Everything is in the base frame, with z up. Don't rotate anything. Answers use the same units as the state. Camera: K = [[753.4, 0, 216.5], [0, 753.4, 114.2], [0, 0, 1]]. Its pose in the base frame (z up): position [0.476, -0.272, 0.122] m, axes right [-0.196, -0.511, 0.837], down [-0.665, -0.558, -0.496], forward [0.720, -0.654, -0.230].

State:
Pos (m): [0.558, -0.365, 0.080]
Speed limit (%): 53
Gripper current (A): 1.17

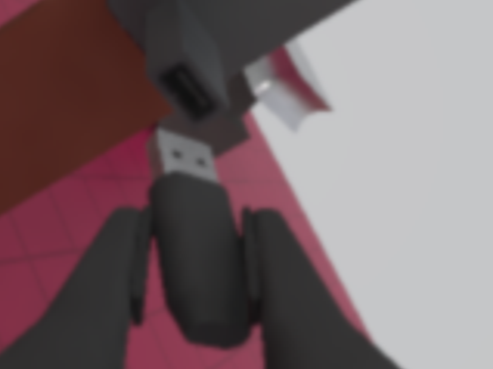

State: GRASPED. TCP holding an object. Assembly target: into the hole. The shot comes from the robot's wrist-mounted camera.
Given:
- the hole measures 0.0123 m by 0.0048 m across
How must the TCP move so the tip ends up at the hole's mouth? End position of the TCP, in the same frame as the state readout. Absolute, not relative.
[0.570, -0.366, 0.085]
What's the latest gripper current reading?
1.17 A
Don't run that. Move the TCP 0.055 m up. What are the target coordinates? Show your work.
Now at [0.558, -0.365, 0.080]
Move by [0.000, 0.000, 0.055]
x: 0.558 + 0.000 = 0.558
y: -0.365 + 0.000 = -0.365
z: 0.080 + 0.055 = 0.135
=> [0.558, -0.365, 0.135]
